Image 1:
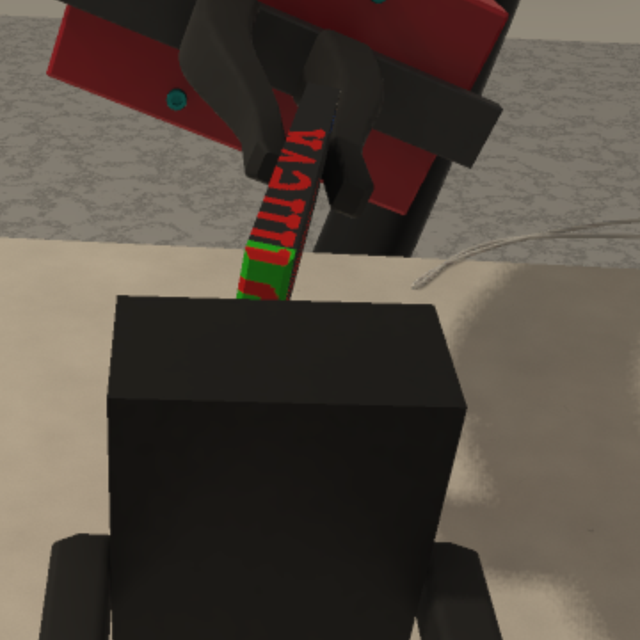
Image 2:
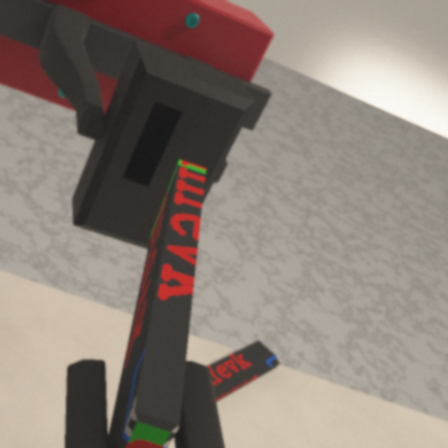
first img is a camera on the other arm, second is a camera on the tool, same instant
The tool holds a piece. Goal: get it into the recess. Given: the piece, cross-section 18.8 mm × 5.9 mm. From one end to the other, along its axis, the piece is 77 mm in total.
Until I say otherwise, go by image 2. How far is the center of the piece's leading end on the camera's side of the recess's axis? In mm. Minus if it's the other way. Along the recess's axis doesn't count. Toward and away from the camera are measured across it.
-4.1
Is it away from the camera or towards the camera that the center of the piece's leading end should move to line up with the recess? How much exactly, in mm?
towards, 4.1 mm
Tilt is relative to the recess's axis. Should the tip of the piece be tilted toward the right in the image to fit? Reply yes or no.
no
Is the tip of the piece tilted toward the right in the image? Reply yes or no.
yes
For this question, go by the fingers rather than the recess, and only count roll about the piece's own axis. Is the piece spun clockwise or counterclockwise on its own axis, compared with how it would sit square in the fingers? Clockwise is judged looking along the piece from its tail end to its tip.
clockwise
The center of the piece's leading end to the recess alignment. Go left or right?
left
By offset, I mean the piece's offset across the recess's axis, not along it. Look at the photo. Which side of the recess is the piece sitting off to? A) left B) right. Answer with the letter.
B
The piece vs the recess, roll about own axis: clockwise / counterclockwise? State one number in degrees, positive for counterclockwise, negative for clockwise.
+6
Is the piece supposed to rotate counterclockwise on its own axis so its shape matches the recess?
no
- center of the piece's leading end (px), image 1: (254, 327)
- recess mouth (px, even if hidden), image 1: (305, 435)
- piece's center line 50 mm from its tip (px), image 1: (297, 188)
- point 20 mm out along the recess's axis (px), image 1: (292, 331)
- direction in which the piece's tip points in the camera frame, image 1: [-0.18, 0.57, -0.80]
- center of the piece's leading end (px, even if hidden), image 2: (177, 201)
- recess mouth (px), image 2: (151, 145)
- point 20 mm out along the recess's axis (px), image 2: (161, 180)
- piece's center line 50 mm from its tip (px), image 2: (154, 344)
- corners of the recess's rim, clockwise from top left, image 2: (154, 101), (182, 111), (148, 187), (121, 178)
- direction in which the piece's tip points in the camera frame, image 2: [0.17, -0.60, 0.78]
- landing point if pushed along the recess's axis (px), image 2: (164, 158)
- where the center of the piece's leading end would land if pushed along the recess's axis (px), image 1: (264, 448)
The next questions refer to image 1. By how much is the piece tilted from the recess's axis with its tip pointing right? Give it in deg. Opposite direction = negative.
-10
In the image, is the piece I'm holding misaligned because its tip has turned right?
No
